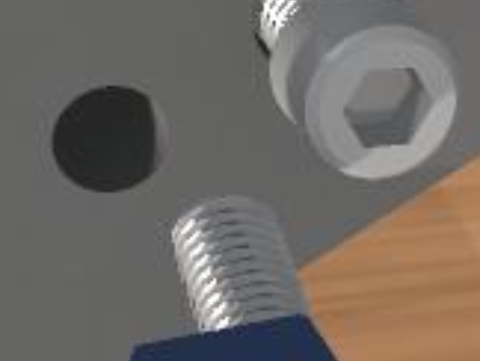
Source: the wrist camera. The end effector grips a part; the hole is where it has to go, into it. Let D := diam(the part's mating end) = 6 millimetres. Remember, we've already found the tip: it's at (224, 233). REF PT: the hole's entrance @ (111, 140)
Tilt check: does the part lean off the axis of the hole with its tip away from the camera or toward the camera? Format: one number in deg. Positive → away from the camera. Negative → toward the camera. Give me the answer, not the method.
-7.8

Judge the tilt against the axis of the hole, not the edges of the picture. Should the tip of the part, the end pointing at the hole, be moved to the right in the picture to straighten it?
No

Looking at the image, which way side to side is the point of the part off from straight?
Right
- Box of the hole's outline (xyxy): [52, 86, 168, 192]
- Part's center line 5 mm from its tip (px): (246, 296)

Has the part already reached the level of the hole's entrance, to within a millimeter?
No
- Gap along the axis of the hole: 13.8 mm
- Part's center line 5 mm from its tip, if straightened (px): (257, 278)
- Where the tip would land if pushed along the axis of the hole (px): (141, 121)
